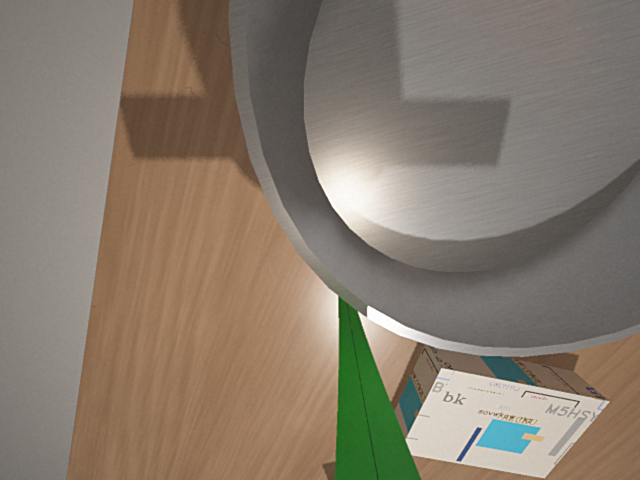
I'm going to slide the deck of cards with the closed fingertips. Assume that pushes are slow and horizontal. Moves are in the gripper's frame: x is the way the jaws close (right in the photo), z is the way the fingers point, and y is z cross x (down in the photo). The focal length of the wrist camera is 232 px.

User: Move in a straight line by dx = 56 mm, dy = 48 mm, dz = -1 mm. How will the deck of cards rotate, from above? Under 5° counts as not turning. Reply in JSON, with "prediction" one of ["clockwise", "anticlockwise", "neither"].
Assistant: {"prediction": "neither"}
